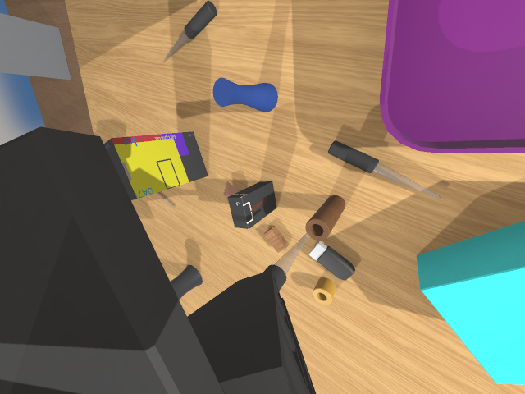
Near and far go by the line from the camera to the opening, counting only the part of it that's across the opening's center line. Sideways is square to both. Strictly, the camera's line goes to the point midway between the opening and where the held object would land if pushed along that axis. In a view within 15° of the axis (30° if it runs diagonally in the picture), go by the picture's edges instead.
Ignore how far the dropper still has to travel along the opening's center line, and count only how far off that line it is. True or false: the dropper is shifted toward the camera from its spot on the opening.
False
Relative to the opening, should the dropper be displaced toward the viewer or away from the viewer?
Toward the viewer
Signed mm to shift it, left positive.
-3.4 mm
